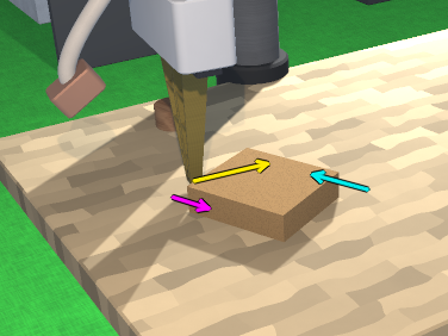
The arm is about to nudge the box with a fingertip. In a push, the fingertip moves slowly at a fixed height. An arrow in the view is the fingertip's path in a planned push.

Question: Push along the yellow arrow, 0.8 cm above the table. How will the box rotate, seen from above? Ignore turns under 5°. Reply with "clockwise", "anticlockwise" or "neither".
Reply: clockwise
